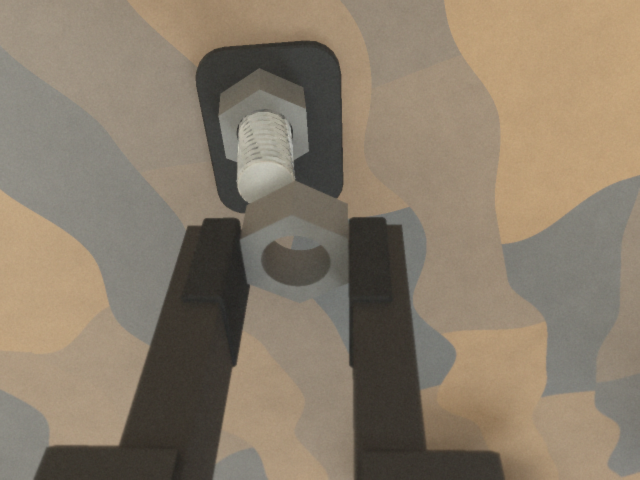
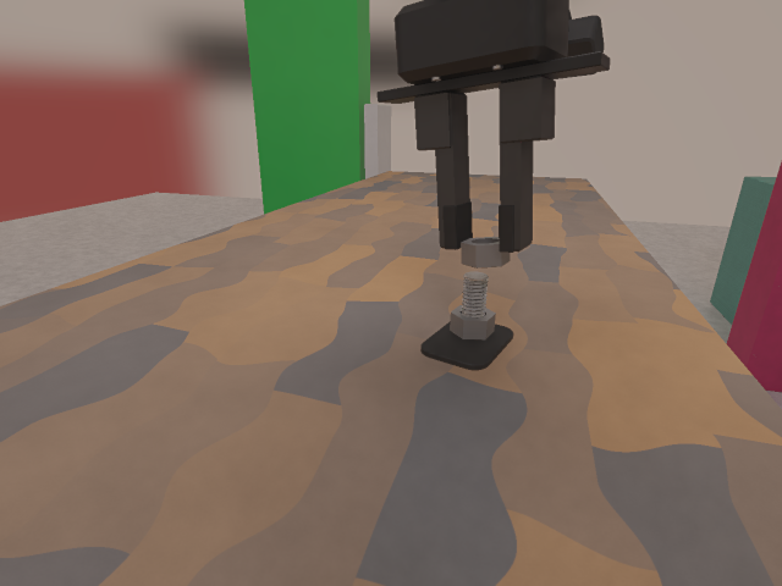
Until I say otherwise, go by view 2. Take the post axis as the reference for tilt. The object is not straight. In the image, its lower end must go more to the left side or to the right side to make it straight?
left

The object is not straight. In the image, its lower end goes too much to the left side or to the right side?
right

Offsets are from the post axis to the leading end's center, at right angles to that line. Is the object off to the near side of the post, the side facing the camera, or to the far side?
near

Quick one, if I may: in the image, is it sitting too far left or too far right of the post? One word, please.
right

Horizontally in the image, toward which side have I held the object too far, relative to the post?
The right.

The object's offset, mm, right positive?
5 mm

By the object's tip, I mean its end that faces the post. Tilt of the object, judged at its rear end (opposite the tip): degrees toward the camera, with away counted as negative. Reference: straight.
-3.4°

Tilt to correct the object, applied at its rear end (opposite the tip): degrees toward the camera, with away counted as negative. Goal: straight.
3.4°
